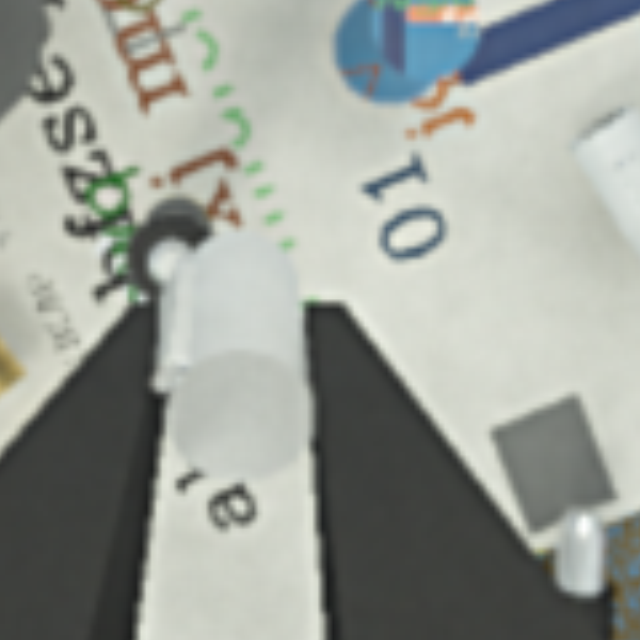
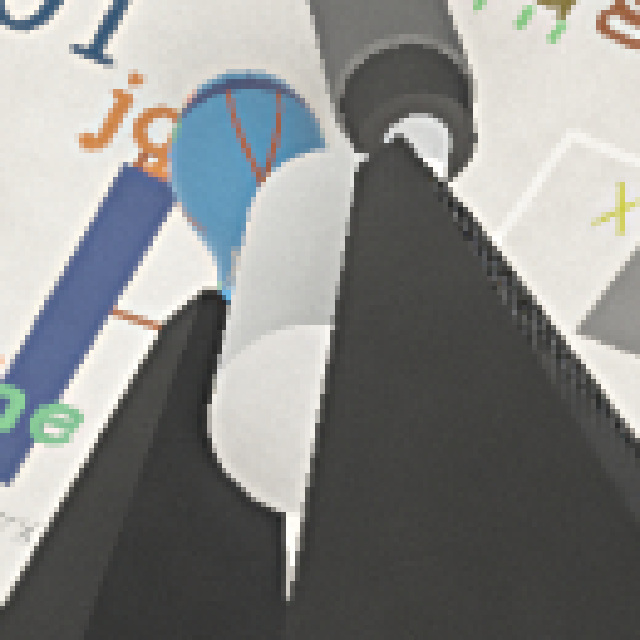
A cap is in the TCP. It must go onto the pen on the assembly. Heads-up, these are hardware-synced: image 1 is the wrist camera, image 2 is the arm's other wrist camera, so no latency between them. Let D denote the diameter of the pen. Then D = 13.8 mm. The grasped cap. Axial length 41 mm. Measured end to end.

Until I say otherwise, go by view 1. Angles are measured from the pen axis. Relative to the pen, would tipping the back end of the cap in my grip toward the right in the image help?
Yes

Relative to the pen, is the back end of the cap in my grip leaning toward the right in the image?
No

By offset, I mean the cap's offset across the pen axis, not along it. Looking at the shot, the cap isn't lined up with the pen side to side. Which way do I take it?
Left

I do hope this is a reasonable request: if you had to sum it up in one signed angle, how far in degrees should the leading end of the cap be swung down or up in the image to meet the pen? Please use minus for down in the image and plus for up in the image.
-16.1°

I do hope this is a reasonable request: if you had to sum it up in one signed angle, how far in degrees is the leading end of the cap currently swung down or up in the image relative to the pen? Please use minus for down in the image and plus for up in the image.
+16.1°

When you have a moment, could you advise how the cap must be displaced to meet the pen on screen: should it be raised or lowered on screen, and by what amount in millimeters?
Raised, 2.8 mm

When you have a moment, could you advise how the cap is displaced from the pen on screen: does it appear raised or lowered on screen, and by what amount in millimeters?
Lowered, 2.8 mm

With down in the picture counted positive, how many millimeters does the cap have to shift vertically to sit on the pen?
-2.8 mm
